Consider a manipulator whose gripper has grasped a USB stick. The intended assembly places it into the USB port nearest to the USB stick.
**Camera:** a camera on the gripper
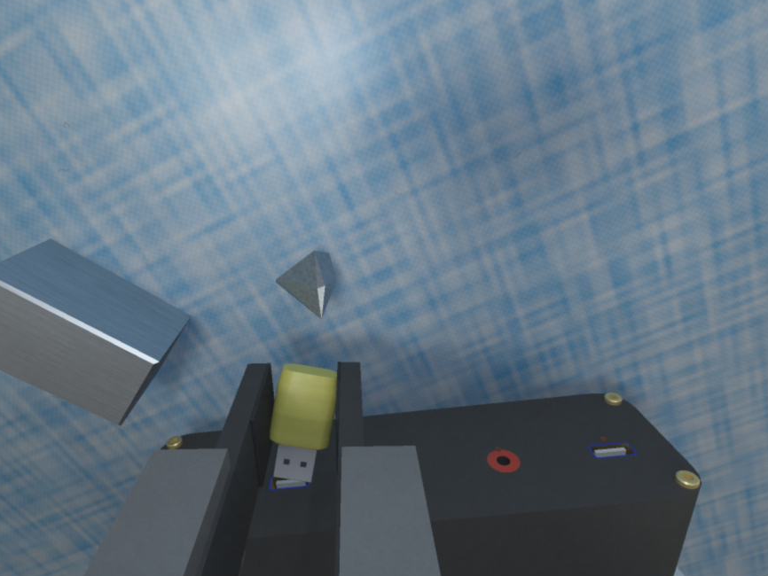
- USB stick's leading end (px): [292, 476]
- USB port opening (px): [289, 481]
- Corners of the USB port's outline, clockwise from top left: [272, 477], [309, 474], [308, 485], [270, 489]
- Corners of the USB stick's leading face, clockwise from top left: [275, 470], [312, 475], [311, 483], [273, 477]
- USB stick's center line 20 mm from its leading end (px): [303, 416]
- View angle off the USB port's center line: 46 degrees
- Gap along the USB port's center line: 6.4 mm
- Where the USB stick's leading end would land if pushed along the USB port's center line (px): [296, 491]
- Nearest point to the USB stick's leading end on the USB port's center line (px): [286, 466]
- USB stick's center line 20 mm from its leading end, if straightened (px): [282, 426]

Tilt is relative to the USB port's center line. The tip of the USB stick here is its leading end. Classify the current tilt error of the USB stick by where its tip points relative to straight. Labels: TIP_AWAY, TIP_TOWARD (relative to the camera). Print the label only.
TIP_TOWARD

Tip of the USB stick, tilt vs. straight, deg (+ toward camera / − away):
13°

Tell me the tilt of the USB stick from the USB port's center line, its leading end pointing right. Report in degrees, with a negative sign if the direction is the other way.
-20

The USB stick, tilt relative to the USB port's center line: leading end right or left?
Left

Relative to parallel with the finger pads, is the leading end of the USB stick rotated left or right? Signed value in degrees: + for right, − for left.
-11

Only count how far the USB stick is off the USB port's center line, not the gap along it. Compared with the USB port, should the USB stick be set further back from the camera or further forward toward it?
Further back
